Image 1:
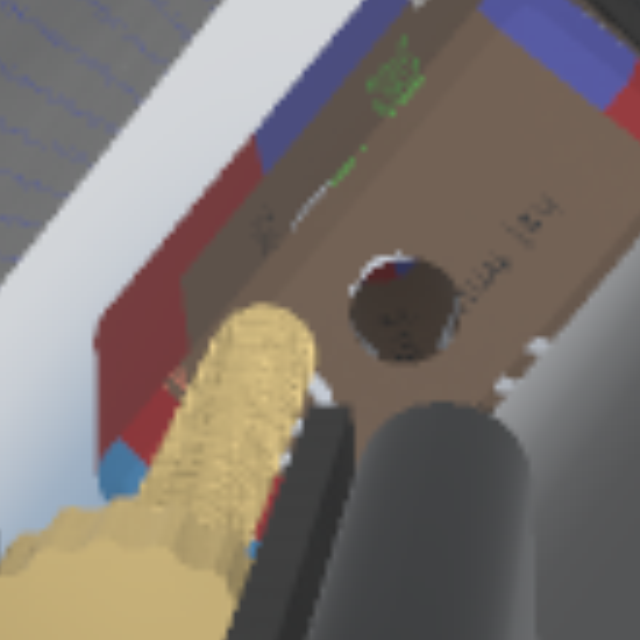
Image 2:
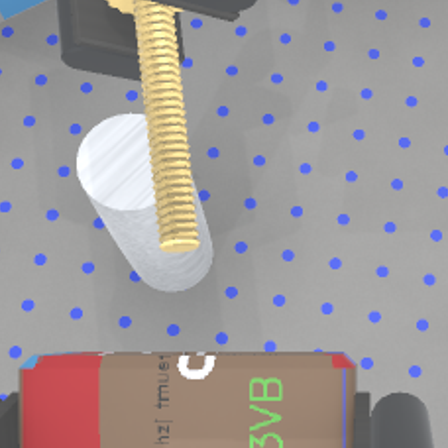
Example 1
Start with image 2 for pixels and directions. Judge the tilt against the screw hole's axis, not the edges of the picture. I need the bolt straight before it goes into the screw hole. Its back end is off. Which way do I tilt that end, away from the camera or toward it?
Toward the camera.
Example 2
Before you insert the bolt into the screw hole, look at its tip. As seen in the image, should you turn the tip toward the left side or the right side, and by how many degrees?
The left side, 6 degrees
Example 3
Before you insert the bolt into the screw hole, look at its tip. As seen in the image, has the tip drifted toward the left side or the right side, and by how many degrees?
The right side, 6 degrees
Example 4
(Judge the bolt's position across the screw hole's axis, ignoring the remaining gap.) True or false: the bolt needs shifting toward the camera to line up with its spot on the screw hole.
True
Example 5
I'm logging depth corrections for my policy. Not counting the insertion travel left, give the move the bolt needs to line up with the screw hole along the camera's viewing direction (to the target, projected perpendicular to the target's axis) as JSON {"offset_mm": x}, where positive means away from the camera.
{"offset_mm": -10}
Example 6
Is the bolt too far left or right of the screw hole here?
left
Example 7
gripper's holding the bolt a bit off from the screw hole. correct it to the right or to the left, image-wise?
to the right
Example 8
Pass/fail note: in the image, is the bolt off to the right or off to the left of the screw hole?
Off to the left
